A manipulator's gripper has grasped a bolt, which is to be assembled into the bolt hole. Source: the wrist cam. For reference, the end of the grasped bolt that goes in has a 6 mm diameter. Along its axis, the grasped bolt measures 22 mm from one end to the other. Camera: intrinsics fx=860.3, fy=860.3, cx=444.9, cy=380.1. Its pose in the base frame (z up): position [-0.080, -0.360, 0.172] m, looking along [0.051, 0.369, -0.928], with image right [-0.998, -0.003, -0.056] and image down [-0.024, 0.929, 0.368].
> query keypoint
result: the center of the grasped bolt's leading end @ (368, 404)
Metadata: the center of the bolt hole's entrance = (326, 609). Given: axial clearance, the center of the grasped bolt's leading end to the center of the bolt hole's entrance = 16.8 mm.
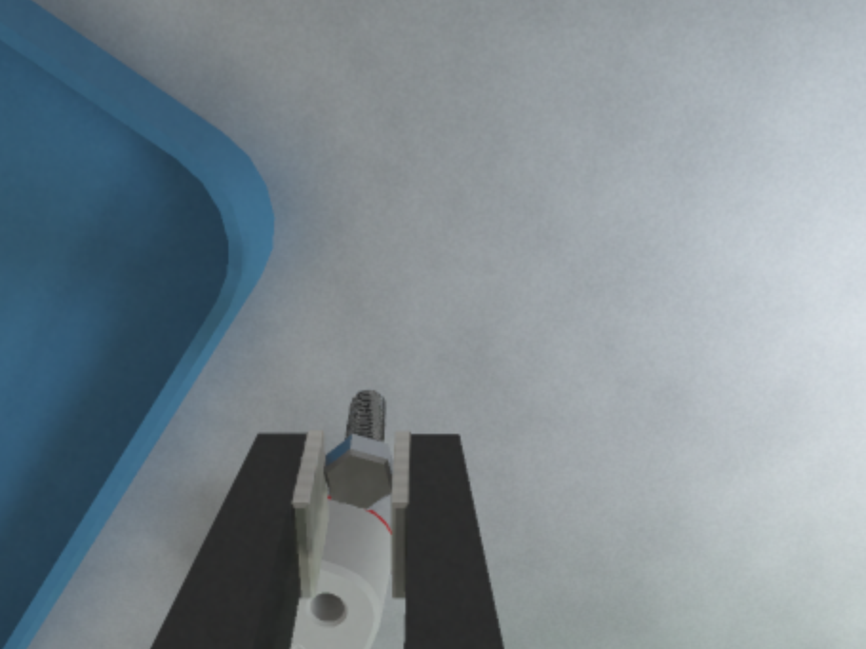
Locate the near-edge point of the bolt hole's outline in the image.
(330, 596)
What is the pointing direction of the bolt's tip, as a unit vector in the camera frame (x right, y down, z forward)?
[-0.02, -0.47, 0.88]
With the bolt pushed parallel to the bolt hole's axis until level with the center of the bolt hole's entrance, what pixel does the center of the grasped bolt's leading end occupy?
(381, 367)
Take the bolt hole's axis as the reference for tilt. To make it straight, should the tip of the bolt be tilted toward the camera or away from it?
The tip should be tilted 5° away from the camera.
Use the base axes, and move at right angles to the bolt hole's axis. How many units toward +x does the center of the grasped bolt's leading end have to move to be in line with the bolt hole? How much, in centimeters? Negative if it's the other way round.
1.27
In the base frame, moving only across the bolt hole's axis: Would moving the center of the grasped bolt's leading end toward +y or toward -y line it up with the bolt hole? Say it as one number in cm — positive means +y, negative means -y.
5.34
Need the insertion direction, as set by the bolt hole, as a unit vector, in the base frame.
[0.00, 0.00, -1.00]
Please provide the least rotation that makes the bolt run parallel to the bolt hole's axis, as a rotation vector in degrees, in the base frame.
[6, 4, 0]
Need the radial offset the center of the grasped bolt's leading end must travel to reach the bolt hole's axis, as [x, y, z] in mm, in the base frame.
[12.7, 53.4, 0.0]
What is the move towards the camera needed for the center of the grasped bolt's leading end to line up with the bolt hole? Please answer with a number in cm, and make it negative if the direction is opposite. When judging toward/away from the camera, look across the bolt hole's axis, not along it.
-5.48
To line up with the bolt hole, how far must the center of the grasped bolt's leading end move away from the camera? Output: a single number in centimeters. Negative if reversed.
5.48
